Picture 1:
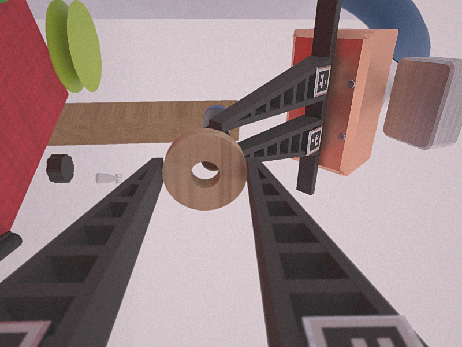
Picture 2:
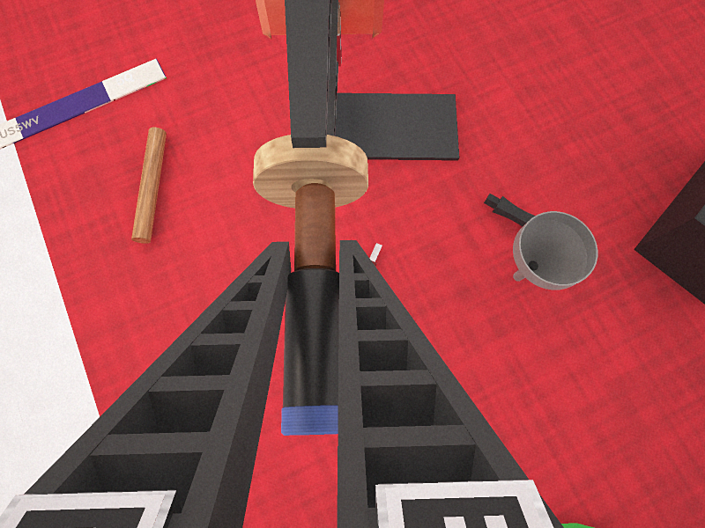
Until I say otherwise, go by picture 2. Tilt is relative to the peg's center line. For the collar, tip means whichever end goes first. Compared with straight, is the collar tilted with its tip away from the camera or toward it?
It's tilted with its tip away from the camera.
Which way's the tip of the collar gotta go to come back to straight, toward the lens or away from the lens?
Toward
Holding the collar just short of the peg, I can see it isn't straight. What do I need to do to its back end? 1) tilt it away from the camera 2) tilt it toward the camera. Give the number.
1
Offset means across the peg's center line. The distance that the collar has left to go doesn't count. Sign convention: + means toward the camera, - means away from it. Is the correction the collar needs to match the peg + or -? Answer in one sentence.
The correction is +.
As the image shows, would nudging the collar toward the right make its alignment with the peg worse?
No
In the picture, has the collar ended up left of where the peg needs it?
Yes
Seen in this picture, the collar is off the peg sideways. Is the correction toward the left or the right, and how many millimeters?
Toward the right, 1.1 mm
